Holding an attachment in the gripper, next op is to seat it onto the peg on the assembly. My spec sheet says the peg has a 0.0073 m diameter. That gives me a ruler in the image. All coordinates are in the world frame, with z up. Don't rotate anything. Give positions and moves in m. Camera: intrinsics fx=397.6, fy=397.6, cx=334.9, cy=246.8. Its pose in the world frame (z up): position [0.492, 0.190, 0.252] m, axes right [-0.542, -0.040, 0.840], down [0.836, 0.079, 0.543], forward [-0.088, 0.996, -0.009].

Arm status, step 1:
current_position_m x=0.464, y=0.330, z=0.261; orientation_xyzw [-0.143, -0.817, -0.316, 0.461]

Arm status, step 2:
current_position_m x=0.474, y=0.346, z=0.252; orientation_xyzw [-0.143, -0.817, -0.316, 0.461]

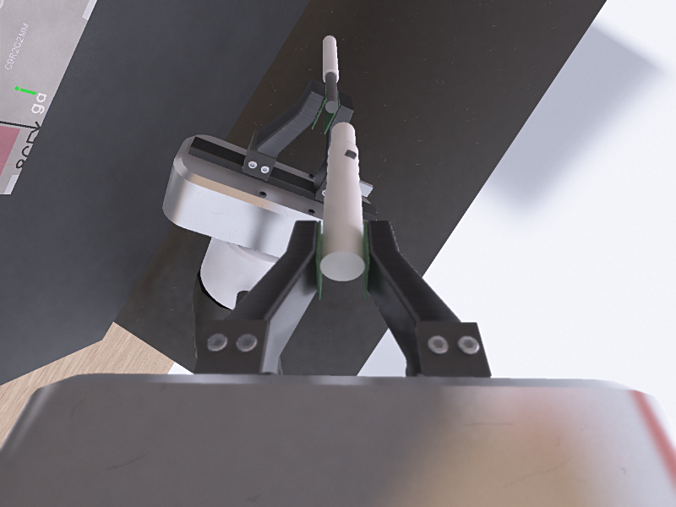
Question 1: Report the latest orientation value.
[-0.143, -0.817, -0.316, 0.461]

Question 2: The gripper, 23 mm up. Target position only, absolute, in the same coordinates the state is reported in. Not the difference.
x=0.474, y=0.346, z=0.275

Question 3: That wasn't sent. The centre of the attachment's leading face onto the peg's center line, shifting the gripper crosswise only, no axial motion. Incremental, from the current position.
x=0.001, y=-0.003, z=-0.007

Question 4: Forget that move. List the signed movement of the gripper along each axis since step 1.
x=0.010, y=0.016, z=-0.009
